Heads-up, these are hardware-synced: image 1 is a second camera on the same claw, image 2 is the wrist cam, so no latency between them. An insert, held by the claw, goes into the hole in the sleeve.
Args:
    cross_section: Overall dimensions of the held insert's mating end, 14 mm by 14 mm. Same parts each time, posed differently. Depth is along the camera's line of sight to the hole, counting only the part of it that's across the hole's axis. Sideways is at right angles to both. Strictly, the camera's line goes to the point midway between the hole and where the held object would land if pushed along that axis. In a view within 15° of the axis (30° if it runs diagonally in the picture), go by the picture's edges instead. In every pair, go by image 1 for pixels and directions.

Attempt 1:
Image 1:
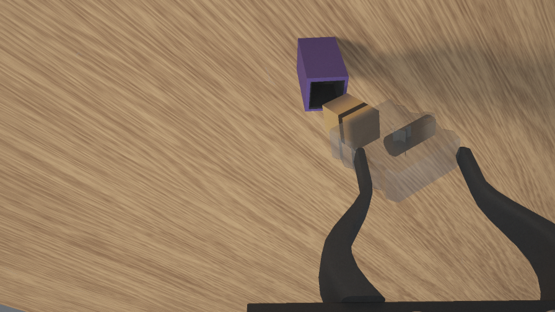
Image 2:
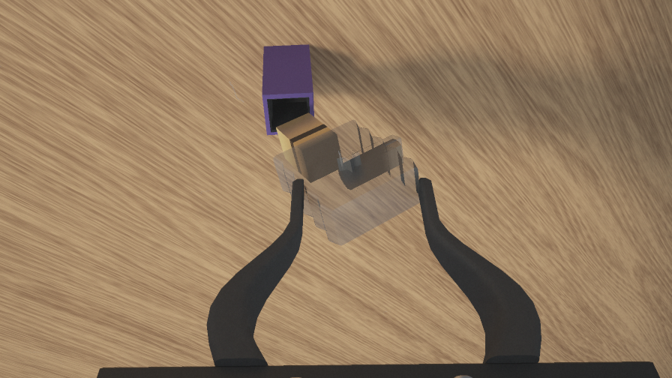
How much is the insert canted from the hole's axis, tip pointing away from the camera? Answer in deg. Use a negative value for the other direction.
4.5

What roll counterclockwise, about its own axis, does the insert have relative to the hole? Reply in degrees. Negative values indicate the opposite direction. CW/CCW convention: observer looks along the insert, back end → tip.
8.0

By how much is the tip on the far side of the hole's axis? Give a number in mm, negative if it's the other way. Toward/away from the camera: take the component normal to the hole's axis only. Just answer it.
0.9
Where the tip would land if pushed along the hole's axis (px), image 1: [330, 95]
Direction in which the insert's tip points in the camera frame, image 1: [-0.49, -0.46, 0.74]

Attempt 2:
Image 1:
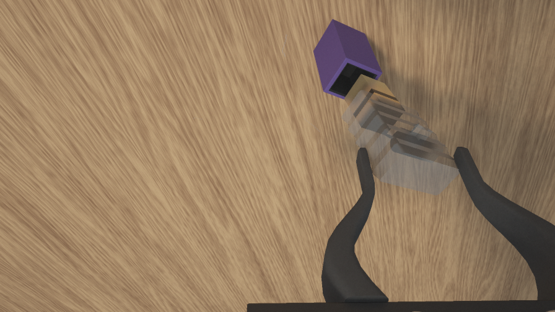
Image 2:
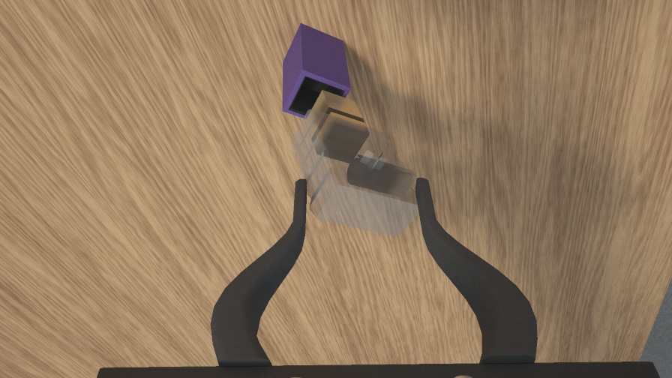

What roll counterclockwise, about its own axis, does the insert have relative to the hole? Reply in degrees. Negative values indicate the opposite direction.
-2.5

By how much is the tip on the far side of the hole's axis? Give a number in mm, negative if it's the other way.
4.3
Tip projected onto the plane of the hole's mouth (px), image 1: [362, 87]
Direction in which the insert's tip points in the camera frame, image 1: [-0.22, -0.66, 0.72]
